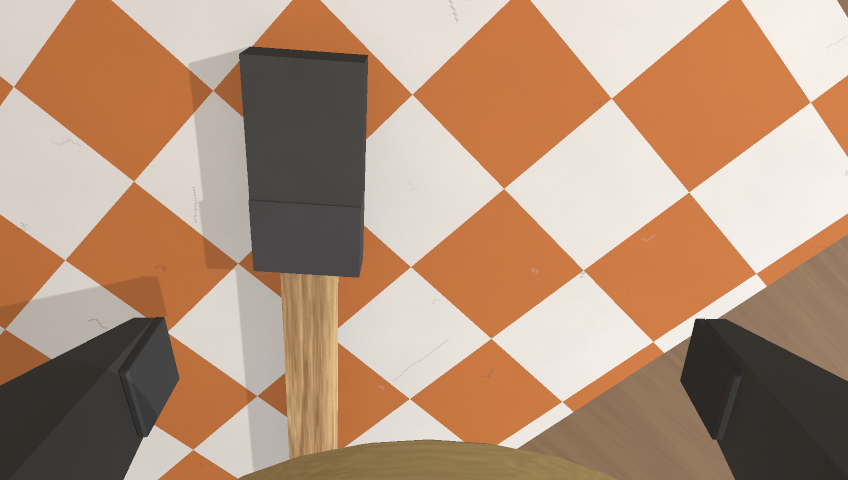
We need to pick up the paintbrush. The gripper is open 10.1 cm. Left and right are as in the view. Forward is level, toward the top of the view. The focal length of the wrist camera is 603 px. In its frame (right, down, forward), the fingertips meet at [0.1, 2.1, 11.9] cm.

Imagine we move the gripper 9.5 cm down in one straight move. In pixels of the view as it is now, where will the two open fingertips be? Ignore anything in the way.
[279, 172] and [579, 173]

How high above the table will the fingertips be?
-0.2 cm

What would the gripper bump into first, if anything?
The paintbrush
